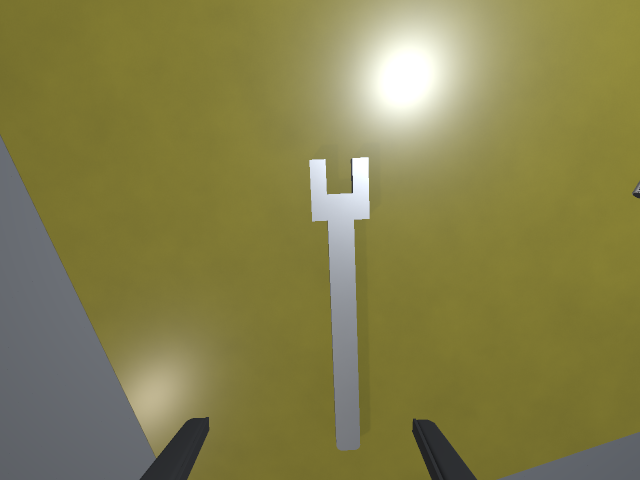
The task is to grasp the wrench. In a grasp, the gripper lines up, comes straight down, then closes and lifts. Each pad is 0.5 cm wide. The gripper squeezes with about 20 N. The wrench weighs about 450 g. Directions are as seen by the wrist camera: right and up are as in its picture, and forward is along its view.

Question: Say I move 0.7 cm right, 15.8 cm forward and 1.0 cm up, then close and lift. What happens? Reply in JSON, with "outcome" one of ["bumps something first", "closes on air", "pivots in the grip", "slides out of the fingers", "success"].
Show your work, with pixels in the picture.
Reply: Open fingertips: (283, 300) and (366, 301)
Their height above the table: 0.6 cm
Way in: clear.
The fingers overlap it by 0.6 cm from their tips.
Width at the pads: 1.9 cm
Once gripped, the pads press on it head-on.
Weight: about 450 g
Center of mass: (342, 297), 0.3 cm horizontally from the middle of where it's gripped
The pads can hold that.
Answer: {"outcome": "success"}

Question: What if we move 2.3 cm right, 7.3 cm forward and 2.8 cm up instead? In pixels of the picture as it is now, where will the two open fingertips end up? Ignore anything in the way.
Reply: (298, 296) and (418, 298)

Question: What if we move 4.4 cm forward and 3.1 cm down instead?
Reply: (241, 439) and (385, 440)

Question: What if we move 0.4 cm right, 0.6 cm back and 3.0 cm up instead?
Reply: (217, 332) and (432, 334)
